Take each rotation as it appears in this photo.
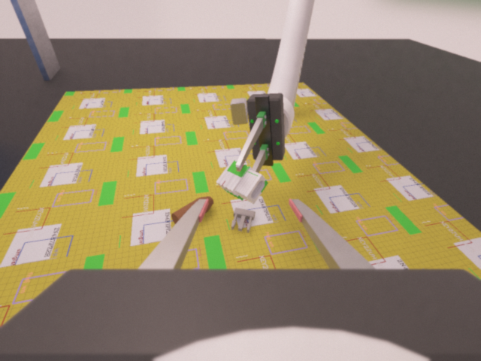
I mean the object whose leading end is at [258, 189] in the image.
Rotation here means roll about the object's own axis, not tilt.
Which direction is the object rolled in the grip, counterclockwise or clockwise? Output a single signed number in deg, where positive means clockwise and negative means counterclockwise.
-29
